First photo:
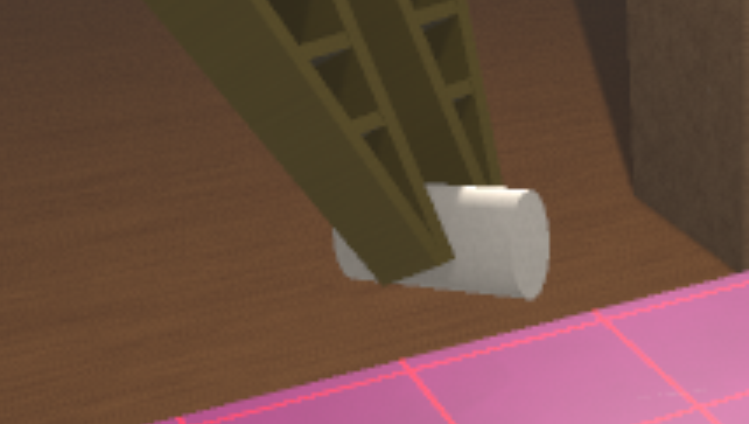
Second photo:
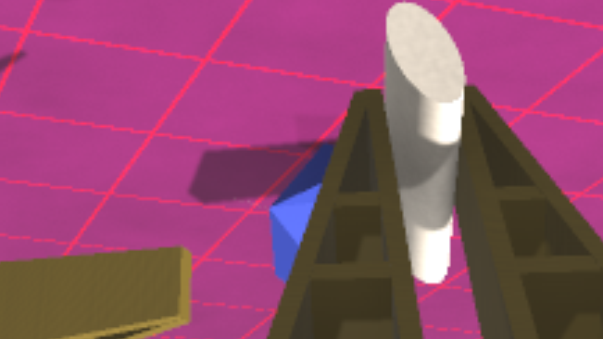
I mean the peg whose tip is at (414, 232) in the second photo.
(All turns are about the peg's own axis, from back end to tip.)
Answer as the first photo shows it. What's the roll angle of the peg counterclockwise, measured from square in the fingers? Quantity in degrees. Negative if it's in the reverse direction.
-15.4

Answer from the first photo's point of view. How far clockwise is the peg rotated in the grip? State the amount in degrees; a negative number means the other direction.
+15.4

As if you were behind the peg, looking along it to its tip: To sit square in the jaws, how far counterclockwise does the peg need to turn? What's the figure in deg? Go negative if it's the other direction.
-15.4

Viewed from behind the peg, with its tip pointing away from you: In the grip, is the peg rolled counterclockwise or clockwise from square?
counterclockwise
